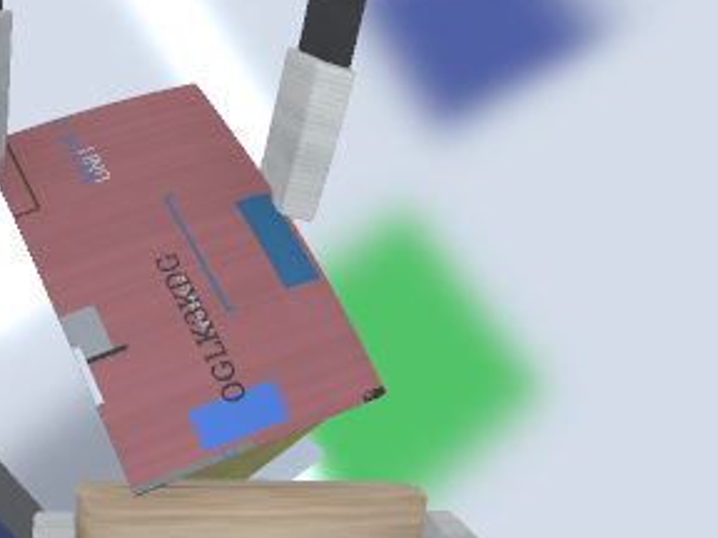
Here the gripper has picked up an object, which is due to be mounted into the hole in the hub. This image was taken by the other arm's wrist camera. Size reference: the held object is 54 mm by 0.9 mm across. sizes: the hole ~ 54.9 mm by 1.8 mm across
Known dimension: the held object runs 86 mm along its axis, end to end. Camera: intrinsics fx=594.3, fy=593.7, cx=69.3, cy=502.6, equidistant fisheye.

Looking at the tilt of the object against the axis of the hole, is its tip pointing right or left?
Right
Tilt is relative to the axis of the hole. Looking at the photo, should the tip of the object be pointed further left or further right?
It should be pointed further left.
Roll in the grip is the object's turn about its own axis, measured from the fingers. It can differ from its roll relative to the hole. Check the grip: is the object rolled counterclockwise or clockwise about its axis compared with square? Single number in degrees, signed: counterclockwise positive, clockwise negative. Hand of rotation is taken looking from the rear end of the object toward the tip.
-6
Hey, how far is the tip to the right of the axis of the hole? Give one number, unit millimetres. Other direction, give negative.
+3.0
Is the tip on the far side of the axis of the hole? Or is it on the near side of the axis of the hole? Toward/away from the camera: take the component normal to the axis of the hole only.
Near side
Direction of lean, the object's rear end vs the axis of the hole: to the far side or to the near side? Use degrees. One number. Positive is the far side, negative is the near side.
+13
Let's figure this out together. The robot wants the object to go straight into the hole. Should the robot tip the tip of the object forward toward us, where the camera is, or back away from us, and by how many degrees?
Back away from us, 13 degrees.
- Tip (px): (270, 442)
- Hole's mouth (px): (252, 487)
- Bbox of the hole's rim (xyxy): [118, 485, 371, 488]
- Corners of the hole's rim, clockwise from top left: (118, 485), (367, 486), (371, 488), (119, 487)
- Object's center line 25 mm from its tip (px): (213, 323)
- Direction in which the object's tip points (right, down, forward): [0.37, 0.92, -0.14]
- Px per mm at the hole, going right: 5.0
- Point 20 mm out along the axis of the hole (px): (256, 386)
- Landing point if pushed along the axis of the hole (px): (267, 496)
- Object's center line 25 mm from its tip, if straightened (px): (273, 304)
